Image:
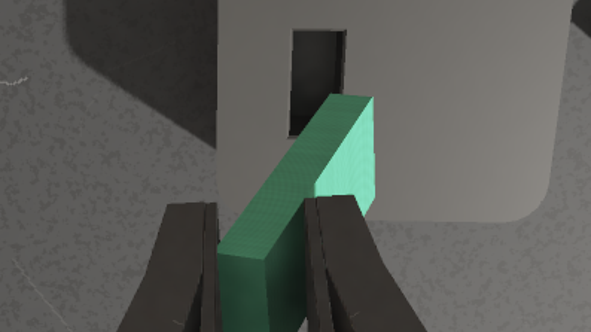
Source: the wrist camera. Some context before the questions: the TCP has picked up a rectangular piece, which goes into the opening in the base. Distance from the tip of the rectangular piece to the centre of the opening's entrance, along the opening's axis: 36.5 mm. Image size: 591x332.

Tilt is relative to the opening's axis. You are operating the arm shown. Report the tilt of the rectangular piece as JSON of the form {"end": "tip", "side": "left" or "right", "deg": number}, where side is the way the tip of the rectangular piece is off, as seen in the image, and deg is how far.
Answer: {"end": "tip", "side": "right", "deg": 23.5}
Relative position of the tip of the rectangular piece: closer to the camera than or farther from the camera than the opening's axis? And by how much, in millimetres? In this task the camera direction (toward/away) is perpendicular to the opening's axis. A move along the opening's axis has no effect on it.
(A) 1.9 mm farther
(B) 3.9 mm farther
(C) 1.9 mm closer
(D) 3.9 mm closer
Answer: A
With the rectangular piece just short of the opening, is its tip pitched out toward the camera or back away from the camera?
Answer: Out toward the camera
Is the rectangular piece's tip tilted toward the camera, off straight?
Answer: Yes.
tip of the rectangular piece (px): (353, 146)
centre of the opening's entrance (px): (315, 85)
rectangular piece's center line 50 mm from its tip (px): (247, 309)
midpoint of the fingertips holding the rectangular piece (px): (263, 271)
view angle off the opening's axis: 15.6 deg
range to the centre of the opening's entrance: 23.2 cm
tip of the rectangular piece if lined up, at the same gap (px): (329, 141)
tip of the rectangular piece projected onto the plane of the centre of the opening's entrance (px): (336, 89)
